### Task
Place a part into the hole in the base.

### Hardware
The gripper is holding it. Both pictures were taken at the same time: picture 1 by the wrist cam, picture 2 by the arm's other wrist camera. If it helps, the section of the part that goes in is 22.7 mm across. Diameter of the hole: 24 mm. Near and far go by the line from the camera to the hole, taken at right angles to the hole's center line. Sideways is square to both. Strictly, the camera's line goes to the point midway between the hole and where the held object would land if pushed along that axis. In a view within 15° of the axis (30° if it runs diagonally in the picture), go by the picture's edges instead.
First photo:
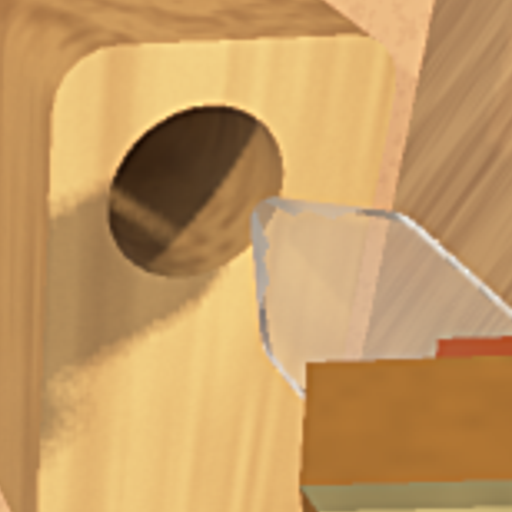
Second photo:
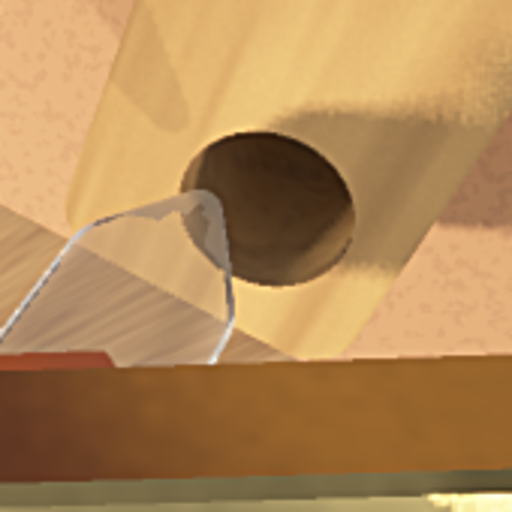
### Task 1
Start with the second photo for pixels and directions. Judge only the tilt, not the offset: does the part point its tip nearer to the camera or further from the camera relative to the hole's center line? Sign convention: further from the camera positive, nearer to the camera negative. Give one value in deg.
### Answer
-1
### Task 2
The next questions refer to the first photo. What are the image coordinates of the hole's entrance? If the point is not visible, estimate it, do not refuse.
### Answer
(198, 194)
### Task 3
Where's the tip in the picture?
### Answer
(271, 217)
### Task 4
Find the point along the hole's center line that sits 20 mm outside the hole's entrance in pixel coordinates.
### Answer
(271, 275)
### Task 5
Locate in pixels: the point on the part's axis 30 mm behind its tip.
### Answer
(391, 343)
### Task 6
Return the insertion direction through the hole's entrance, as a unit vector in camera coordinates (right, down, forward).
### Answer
[-0.50, -0.56, 0.66]
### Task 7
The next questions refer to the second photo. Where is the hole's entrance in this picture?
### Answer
(263, 212)
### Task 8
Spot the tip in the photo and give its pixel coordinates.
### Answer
(201, 207)
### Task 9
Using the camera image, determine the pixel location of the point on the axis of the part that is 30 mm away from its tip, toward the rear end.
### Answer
(113, 341)
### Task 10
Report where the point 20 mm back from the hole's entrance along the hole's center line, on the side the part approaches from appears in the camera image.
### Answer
(211, 291)
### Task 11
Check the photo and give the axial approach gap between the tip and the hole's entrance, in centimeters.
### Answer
0.64 cm
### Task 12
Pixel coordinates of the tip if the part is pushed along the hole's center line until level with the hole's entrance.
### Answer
(218, 184)
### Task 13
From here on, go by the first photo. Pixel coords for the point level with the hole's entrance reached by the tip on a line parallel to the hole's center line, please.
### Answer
(248, 193)
